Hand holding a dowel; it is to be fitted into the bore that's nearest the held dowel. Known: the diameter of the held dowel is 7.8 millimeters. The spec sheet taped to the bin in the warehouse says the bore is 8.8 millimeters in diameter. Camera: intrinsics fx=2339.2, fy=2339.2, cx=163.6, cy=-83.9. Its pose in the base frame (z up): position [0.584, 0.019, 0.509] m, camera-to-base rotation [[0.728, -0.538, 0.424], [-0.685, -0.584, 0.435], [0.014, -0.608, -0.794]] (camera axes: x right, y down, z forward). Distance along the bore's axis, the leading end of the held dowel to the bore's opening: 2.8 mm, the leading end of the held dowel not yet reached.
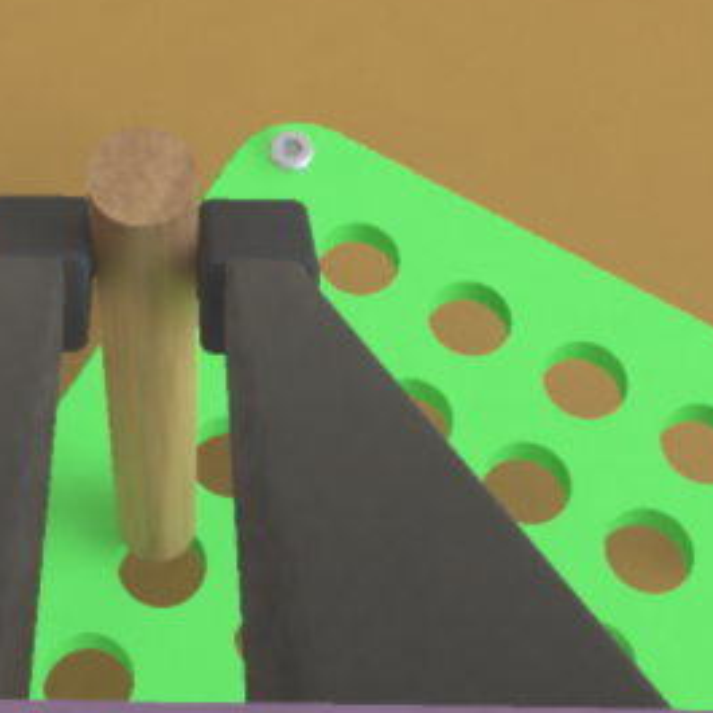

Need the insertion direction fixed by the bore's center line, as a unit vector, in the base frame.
[0.00, 0.00, -1.00]
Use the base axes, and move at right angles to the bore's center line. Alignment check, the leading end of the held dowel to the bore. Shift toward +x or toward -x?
-x
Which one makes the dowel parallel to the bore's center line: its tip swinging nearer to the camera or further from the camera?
Nearer
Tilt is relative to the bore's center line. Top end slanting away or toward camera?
toward
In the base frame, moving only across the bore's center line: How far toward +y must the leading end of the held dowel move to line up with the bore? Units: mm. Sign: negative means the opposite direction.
-2.6
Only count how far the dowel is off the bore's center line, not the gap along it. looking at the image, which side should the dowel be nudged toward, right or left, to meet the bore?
right
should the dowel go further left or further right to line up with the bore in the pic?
further right
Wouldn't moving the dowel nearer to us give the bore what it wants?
Yes
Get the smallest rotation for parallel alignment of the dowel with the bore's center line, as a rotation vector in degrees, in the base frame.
[-3, 4, 0]
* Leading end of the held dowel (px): (156, 521)
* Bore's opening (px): (161, 564)
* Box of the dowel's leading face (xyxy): [117, 483, 196, 561]
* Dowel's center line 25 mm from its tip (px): (152, 430)
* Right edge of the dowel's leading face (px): (196, 522)
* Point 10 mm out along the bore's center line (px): (163, 522)
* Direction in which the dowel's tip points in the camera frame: [0.01, 0.54, 0.84]
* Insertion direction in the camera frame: [-0.01, 0.61, 0.79]
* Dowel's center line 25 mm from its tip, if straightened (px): (160, 408)
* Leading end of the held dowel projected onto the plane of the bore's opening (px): (156, 533)
